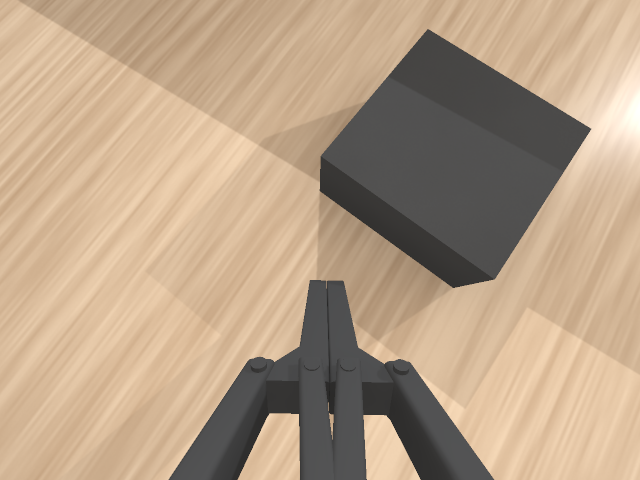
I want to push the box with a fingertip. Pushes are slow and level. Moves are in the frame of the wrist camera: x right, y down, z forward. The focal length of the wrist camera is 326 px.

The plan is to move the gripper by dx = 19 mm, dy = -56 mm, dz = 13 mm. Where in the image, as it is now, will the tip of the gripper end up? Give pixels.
(366, 171)

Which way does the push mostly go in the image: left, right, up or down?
up

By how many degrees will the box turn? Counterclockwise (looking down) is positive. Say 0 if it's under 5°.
-19

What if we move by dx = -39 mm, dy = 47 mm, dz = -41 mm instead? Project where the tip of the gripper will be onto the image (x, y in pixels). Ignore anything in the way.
(204, 466)

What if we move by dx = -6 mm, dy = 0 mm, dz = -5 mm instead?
(312, 294)
